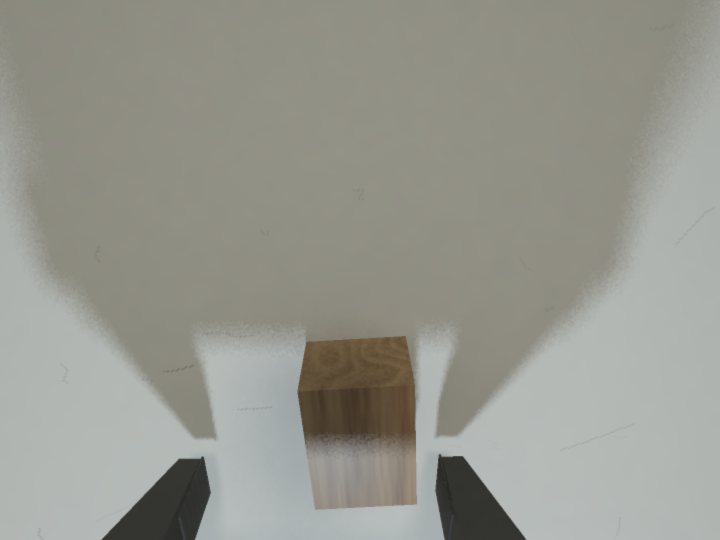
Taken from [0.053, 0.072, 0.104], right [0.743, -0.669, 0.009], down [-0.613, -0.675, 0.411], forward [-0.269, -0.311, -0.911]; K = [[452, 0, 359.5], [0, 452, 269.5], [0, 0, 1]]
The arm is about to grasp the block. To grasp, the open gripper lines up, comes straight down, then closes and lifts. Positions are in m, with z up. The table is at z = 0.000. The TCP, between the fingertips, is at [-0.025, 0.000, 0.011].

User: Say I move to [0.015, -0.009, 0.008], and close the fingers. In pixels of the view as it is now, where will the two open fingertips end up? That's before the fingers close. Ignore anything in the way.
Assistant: [331, 411] and [570, 409]

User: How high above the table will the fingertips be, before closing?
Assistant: 0.008 m

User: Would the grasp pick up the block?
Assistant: No.

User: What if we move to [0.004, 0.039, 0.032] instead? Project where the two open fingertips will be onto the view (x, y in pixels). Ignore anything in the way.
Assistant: [119, 384] and [450, 382]

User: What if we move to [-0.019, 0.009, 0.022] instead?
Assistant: [180, 480] and [439, 477]
